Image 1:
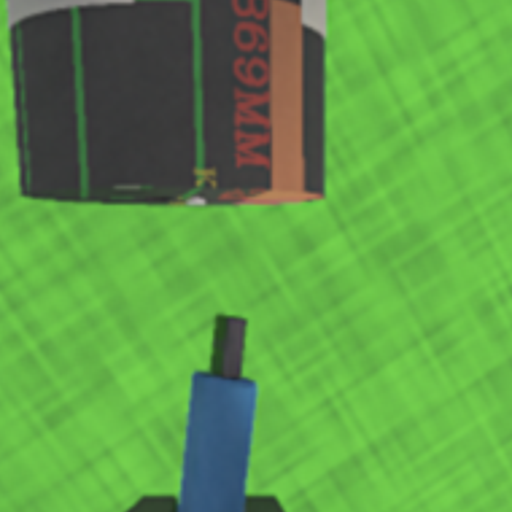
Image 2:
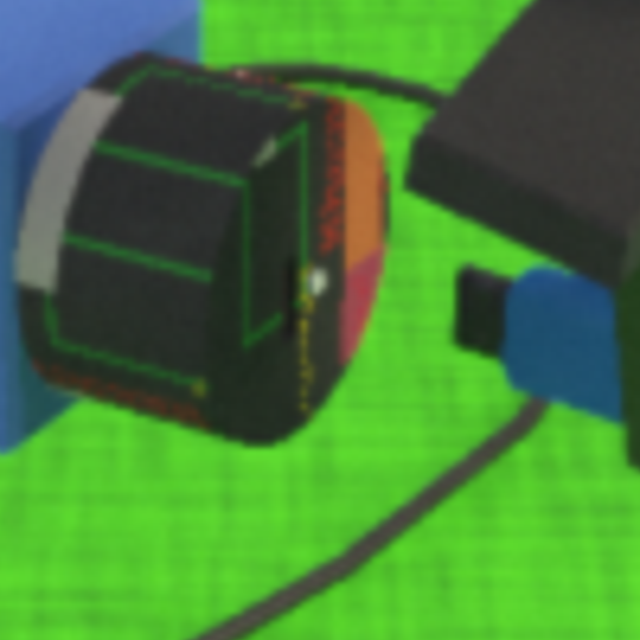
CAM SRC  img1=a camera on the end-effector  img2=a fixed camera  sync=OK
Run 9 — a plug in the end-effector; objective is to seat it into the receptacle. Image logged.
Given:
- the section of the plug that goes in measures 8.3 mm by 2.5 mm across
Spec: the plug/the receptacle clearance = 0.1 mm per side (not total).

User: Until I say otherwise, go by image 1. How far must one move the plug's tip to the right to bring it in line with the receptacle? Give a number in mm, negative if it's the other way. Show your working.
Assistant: Tip at [231, 315], receptacle at [158, 198]
Gap along the axis ≈ 12.8 mm
Pushed straight in, it lands at [228, 199]
Its miss has a component of 70.5 px to the right
Scale that way ≈ 9.07 px/mm
Offset = 70.5 / 9.07 = 7.8 mm
So: -7.8
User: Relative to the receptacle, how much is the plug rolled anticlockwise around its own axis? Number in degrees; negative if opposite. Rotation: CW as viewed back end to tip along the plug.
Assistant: -4
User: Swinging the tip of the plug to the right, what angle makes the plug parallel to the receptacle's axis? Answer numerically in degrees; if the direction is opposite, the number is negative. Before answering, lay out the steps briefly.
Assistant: Tip at [231, 315]
20 mm back along its center line: [212, 485]
If it were straight, that would be at [234, 484]
The difference has a component of 22.2 px to the left
At about 8.4 px/mm, that's 22.2 / 8.4 = 2.6 mm
Its back end leans asin(2.6 / 20) = 7° that way, so its tip points to the right
So: -7
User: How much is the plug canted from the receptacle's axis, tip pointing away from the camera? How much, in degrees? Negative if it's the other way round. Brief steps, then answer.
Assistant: If it were straight, the plug would be seen about 93° from end-on
It's seen about 91° from end-on
Its back end leans 93 - 91 = 2° nearer to the camera, so its tip points further from the camera
So: 2
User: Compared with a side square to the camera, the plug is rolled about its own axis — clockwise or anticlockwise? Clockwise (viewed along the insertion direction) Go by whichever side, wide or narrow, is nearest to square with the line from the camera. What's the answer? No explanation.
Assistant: clockwise
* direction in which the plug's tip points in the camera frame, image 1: [0.13, -0.98, -0.18]
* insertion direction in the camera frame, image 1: [0.00, -0.97, -0.23]
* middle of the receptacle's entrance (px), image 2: [290, 299]
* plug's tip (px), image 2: [460, 305]
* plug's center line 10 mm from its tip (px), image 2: [552, 335]
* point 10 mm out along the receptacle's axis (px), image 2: [388, 326]
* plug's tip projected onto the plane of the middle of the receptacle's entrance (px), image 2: [334, 271]
